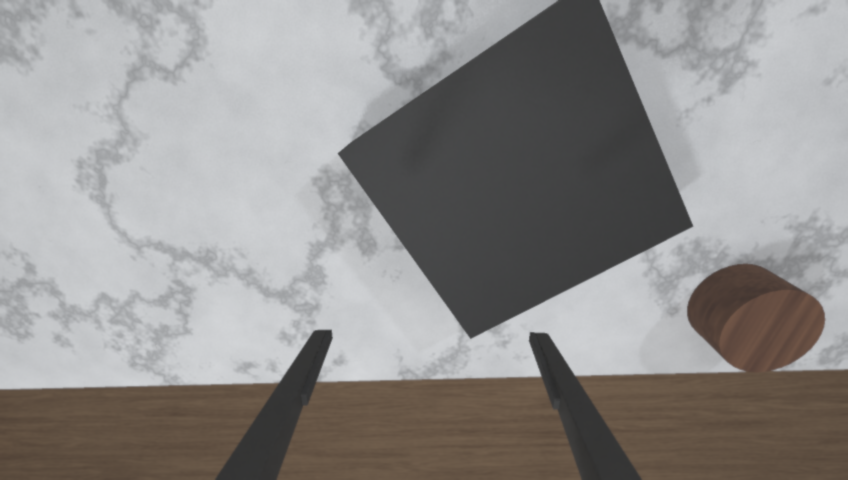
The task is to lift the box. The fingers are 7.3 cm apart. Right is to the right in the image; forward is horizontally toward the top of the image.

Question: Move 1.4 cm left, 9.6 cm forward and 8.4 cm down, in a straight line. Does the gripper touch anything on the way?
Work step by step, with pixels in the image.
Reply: Path of the gripper's tip: (430, 334) to (403, 59)
Height above the table: 11.2 cm to 2.8 cm
After 11.9 cm, a finger hits the box at (487, 70).
Answer: Yes.

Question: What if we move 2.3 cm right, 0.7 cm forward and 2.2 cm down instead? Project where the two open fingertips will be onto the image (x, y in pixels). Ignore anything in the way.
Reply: (399, 287) and (575, 289)

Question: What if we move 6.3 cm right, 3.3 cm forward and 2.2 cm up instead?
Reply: (520, 285) and (778, 288)

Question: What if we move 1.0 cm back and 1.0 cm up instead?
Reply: (329, 373) and (531, 376)

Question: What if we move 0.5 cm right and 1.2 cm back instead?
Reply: (349, 360) and (539, 362)

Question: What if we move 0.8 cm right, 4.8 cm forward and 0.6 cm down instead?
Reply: (347, 207) and (562, 208)

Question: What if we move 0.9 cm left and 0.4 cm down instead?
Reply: (311, 326) and (502, 329)

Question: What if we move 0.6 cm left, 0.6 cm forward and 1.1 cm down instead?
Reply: (321, 303) and (507, 305)

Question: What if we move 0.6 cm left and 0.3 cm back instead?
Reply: (318, 340) and (512, 343)
